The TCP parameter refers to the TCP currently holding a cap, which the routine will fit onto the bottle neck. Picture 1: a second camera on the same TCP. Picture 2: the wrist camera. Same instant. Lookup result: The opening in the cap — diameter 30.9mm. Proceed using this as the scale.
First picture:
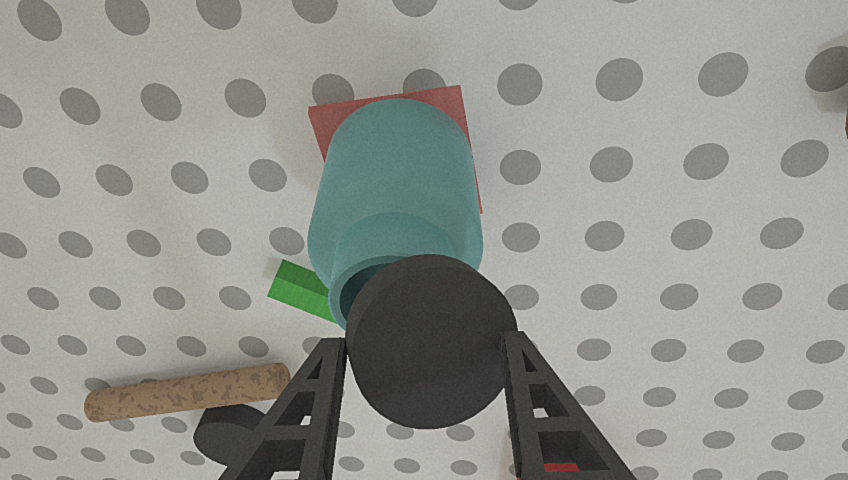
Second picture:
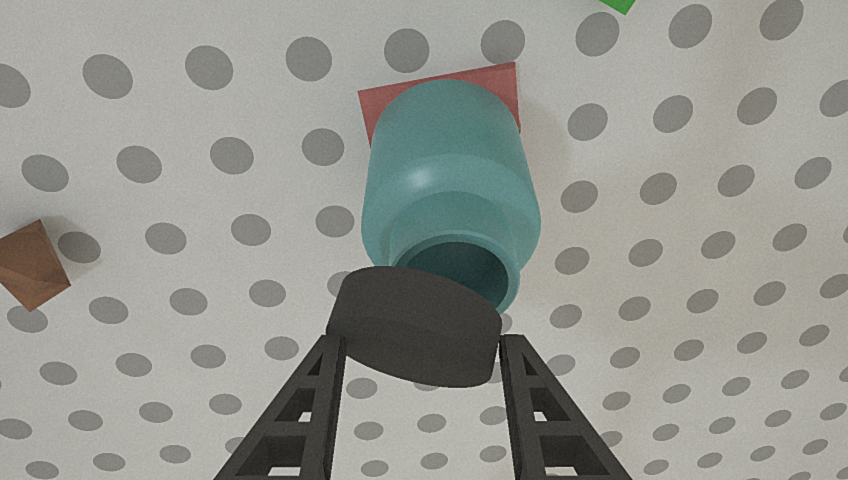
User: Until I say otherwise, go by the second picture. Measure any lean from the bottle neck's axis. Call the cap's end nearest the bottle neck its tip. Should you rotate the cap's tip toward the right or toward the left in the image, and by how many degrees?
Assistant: Toward the left, 15°

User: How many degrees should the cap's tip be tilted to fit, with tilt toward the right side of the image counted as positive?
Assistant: -15°

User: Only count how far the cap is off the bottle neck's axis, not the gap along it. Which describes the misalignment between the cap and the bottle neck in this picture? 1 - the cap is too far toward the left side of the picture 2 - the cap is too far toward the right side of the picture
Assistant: 1

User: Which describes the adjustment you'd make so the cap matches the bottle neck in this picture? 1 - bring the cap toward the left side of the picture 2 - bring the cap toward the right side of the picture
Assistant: 2

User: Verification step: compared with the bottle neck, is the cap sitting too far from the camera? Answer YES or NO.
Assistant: NO

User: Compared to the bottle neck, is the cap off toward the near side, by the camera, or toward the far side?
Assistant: Toward the near side, 1.2 mm.

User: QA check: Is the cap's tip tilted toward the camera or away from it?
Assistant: The tip is tilted 23° toward the camera.

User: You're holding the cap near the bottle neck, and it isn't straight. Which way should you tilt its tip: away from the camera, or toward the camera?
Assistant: away

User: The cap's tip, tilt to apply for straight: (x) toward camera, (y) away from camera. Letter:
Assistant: y
